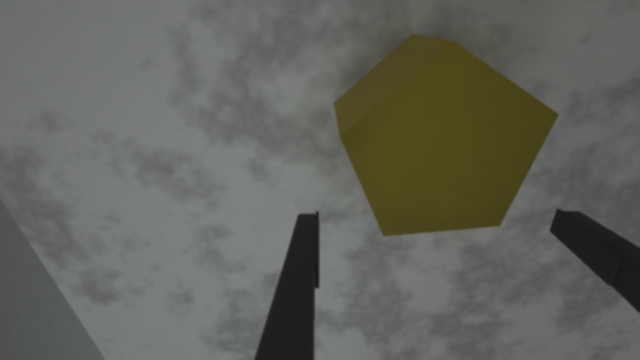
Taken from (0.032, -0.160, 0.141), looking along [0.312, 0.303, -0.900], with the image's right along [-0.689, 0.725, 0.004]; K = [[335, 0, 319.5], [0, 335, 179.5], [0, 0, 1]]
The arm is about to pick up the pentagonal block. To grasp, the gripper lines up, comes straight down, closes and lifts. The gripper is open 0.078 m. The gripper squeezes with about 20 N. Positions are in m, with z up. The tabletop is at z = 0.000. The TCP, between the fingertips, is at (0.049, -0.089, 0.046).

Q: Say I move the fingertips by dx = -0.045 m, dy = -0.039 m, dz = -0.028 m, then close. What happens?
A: A finger catches its edge, and pushes it aside.
